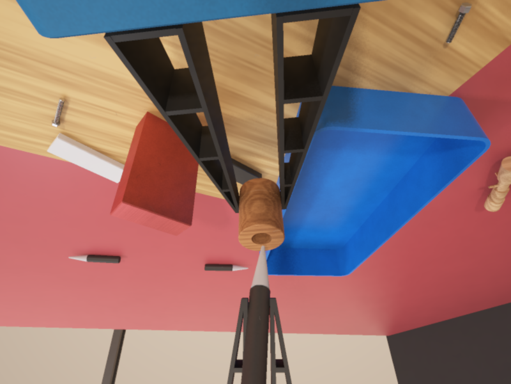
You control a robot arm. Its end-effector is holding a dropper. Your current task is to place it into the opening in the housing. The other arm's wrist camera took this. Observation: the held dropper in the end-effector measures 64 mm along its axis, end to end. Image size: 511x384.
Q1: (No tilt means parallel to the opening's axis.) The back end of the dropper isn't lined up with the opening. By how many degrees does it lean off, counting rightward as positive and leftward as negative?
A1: -6°

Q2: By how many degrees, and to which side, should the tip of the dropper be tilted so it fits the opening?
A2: 6° to the left

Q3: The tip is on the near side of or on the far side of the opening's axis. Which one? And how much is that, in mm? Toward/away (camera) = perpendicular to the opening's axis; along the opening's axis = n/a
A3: 0.2 mm to the near side

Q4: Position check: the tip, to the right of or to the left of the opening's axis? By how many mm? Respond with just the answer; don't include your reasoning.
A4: 0.7 mm right

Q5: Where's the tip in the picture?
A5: (263,246)

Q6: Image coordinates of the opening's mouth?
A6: (261,238)

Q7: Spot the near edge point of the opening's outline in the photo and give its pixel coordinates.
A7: (261,232)

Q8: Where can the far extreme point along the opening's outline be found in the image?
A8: (261,244)

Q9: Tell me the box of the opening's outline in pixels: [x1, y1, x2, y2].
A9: [251, 232, 271, 244]

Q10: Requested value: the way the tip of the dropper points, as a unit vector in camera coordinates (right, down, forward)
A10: [0.08, -0.72, 0.69]

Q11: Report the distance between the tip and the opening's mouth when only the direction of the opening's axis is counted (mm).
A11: 5.1

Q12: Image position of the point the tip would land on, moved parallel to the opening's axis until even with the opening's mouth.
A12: (262,238)

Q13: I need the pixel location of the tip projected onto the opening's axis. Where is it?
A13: (261,247)

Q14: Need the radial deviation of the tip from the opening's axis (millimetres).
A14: 0.7
